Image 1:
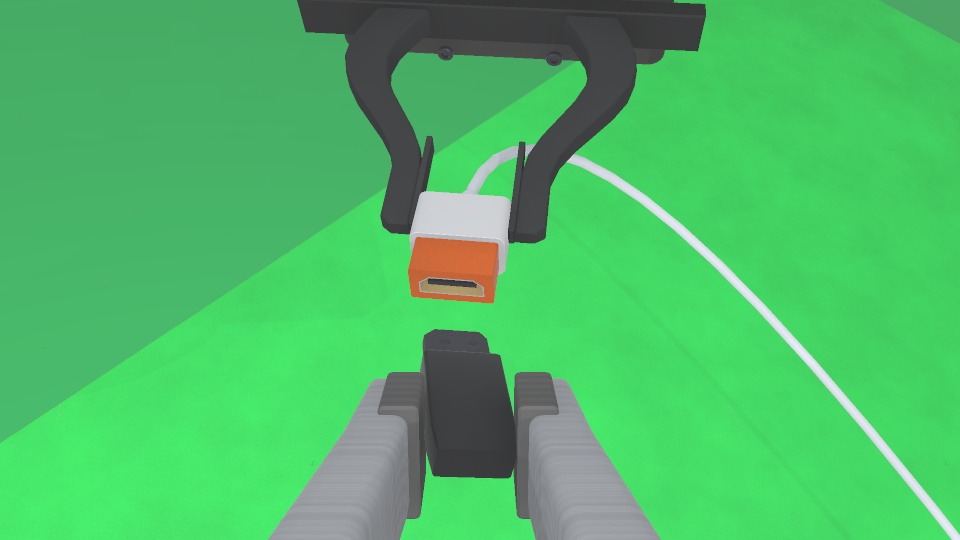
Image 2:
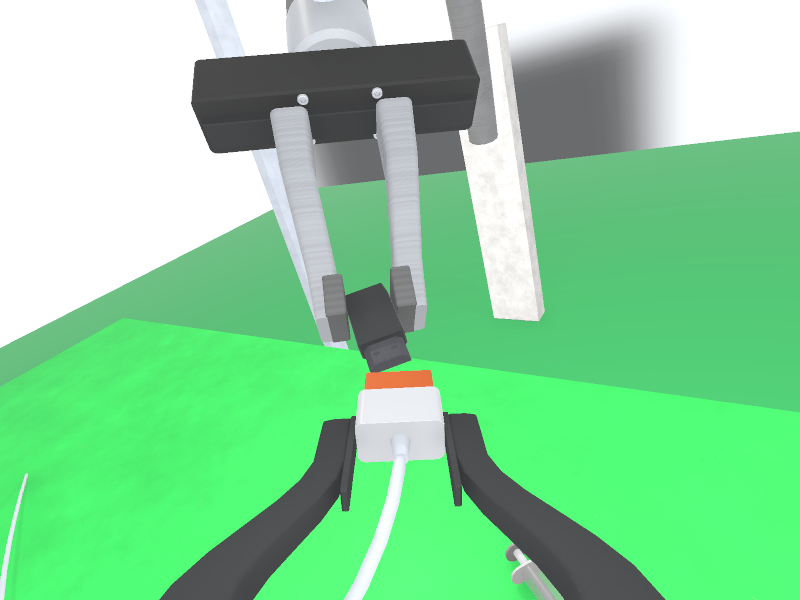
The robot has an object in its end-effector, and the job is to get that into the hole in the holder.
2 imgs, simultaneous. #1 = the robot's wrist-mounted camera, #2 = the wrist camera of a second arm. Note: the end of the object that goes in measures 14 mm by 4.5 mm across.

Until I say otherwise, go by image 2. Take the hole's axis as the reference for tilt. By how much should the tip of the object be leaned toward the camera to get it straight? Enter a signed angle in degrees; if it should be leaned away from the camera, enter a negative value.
14°
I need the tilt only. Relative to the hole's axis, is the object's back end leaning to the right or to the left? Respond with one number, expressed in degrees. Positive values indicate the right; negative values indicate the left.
-15
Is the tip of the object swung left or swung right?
It's swung right.
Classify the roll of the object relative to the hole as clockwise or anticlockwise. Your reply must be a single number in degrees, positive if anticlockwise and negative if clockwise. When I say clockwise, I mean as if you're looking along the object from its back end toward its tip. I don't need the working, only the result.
-12
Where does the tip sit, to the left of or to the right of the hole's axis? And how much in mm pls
Left, 3 mm
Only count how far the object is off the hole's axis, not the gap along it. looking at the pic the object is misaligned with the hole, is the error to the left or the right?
to the left
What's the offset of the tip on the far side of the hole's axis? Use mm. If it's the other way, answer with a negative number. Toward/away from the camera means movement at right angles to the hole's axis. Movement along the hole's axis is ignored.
1
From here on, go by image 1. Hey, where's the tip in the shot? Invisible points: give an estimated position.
[455, 337]
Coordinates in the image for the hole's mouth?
[451, 286]
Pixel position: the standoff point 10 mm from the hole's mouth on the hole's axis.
[444, 321]
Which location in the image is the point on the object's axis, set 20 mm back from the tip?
[465, 401]
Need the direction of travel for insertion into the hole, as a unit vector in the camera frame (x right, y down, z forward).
[0.13, -0.75, 0.65]
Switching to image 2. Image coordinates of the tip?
[390, 363]
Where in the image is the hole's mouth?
[399, 385]
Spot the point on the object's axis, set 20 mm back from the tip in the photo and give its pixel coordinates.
[375, 323]
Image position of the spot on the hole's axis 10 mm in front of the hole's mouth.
[398, 366]
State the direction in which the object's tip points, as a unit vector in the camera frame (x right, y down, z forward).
[0.27, 0.61, -0.74]
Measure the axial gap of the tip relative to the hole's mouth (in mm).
13 mm
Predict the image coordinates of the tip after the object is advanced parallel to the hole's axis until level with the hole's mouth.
[390, 388]
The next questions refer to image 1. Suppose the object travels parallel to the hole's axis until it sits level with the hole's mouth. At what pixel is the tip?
[463, 290]
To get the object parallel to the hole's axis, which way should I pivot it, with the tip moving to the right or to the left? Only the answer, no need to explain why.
Right
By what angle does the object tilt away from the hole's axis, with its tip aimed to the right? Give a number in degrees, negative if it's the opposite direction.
-12
